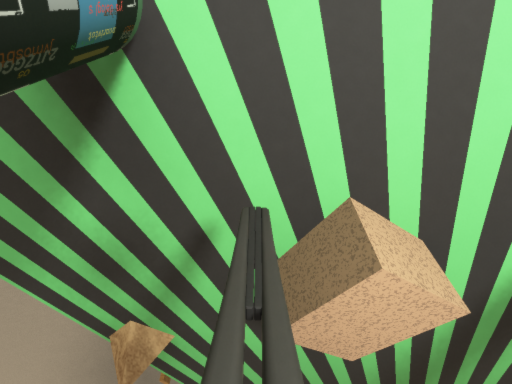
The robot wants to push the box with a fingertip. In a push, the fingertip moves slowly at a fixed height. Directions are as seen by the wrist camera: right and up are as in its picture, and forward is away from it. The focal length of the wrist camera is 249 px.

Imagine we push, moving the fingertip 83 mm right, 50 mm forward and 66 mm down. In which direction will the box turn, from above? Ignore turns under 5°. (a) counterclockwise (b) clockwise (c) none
b
